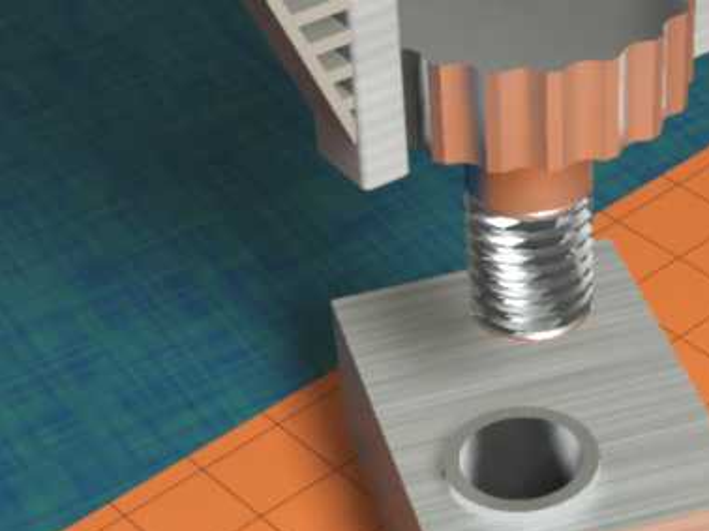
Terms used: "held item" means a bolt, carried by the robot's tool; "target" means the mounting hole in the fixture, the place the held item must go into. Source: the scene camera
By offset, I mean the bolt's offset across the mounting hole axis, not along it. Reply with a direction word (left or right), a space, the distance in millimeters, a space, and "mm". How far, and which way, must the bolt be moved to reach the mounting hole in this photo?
left 3 mm
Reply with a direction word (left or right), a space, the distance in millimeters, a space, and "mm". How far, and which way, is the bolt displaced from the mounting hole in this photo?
right 3 mm
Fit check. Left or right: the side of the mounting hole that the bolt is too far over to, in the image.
Right
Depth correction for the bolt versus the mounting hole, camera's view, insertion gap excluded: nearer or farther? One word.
nearer
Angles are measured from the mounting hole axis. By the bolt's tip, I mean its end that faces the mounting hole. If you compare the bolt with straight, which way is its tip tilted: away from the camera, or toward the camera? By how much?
Toward the camera, 2 degrees
